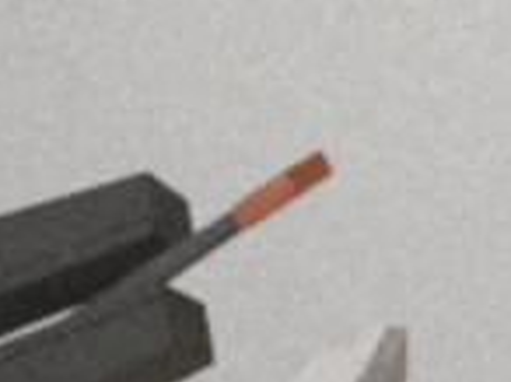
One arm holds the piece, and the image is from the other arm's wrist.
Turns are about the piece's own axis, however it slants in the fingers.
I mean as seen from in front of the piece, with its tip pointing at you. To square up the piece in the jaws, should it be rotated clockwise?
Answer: yes
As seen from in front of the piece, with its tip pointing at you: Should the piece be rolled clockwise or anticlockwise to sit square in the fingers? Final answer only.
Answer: clockwise
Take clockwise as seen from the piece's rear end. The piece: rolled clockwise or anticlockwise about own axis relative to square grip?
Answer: clockwise
